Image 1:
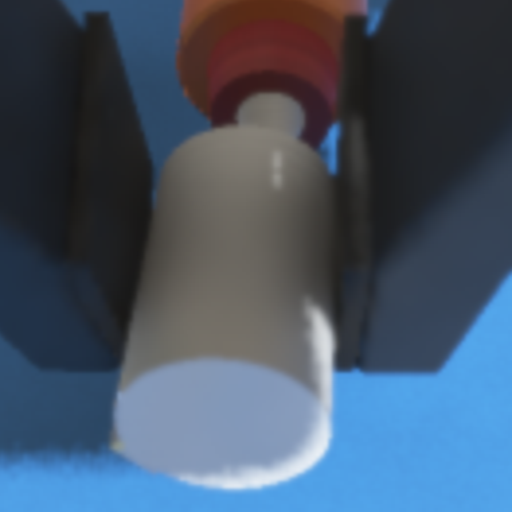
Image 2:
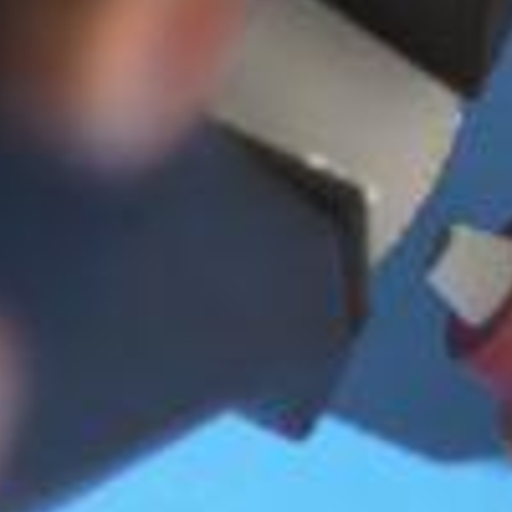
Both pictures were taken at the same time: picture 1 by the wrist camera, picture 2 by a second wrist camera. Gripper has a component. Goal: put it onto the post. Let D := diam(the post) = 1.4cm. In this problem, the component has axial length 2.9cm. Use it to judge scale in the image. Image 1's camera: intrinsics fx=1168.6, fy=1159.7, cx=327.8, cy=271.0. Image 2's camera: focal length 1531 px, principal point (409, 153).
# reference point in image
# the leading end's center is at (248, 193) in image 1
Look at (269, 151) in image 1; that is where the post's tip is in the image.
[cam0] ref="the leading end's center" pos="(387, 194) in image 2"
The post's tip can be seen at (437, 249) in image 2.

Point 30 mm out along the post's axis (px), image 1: (258, 393)
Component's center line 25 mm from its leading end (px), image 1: (226, 393)
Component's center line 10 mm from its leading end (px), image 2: (273, 119)
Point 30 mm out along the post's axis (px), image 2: (71, 30)
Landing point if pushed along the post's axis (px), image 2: (442, 227)
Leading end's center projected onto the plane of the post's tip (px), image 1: (250, 159)
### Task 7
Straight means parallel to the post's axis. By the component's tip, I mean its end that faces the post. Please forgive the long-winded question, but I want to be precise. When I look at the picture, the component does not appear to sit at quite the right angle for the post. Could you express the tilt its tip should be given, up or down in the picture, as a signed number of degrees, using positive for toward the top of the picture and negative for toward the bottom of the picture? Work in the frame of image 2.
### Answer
+2°
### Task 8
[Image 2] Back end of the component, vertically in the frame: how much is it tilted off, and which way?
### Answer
2°, up
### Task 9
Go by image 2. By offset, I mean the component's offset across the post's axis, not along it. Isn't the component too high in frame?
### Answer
Yes
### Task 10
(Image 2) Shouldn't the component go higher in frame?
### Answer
No
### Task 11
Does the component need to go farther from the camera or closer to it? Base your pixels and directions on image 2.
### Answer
Closer to the camera, by 1.6 mm.
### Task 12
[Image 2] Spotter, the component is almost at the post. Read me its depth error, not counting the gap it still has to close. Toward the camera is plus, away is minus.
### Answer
-1.6 mm
